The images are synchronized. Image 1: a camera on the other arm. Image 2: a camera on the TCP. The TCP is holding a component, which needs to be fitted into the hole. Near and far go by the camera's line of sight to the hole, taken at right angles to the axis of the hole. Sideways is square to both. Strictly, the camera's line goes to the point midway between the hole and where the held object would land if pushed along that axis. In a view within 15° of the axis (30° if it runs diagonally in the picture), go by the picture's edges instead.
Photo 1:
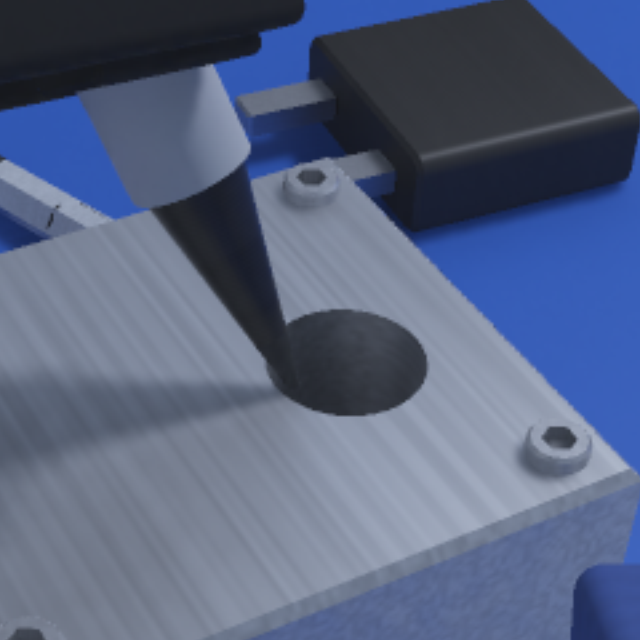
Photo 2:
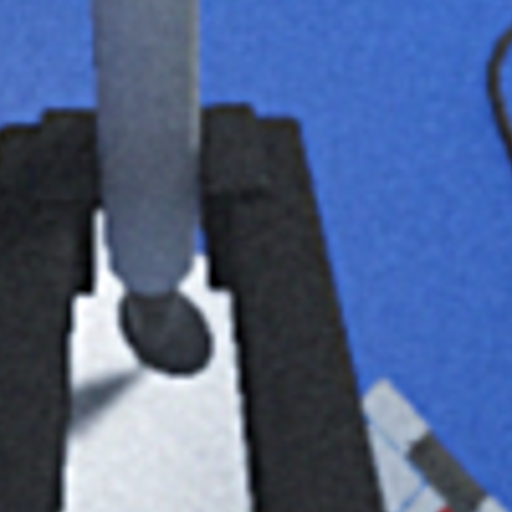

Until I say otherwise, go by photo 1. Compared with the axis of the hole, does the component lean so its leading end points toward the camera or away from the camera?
Toward

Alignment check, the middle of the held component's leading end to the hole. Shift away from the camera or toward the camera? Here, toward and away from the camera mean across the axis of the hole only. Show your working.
Photo 1: leading end at (294, 386), hole at (346, 361)
Photo 2: leading end at (153, 361), hole at (165, 328)
Let g be the gap along the axis, d the offset away from photo 1's camera, and s the offset to the right in photo 1
s ≈ -4.6 mm
In photo 1 it looks -2.6 mm out along the axis: 0.76 g + 0.65 d + 0.01 s = -2.6
In photo 2 it looks 1.6 mm across the axis (right is positive): -0.87 d + 0.49 s = 1.6
Solving: g = 0.4 mm, d = -4.4 mm
Final answer: Away

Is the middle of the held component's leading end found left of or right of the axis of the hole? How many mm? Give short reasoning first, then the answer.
Leading end at (294, 386), hole at (346, 361)
Gap along the axis ≈ 0.4 mm
Pushed straight in, it lands at (294, 389)
Its miss has a component of 50.4 px left
Scale that way ≈ 11.07 px/mm
Offset = 50.4 / 11.07 = 4.6 mm
Final answer: Left, 4.6 mm
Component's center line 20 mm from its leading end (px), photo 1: (199, 191)
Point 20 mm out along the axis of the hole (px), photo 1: (360, 177)
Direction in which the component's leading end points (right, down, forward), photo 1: [0.40, 0.78, 0.48]
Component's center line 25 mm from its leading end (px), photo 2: (150, 237)
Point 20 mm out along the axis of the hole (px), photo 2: (242, 239)
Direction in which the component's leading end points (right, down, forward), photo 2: [-0.03, 0.75, 0.66]
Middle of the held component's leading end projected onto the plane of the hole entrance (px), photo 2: (152, 363)
